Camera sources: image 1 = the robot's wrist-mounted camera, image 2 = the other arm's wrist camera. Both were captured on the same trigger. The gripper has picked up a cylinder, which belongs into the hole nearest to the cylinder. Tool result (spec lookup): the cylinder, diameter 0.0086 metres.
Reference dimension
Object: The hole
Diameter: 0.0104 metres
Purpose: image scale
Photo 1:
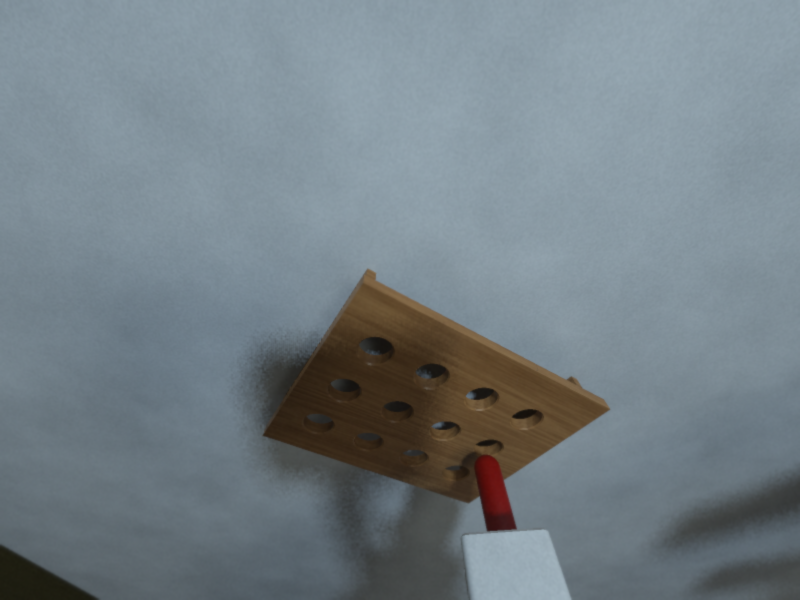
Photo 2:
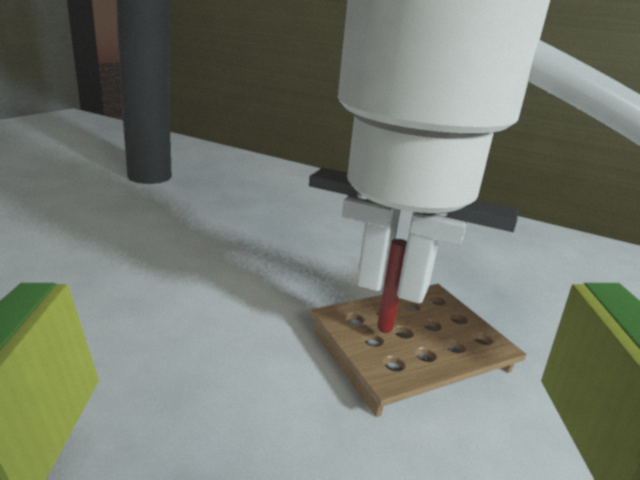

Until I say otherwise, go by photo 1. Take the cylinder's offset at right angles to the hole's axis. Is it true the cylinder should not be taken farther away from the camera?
No
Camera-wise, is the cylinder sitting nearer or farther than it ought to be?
nearer
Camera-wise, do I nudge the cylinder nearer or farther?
farther
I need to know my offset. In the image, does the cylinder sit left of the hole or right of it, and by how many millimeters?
Left of it, 2.1 mm
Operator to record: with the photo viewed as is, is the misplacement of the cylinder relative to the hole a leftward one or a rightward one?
Leftward
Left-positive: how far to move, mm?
-2.1 mm
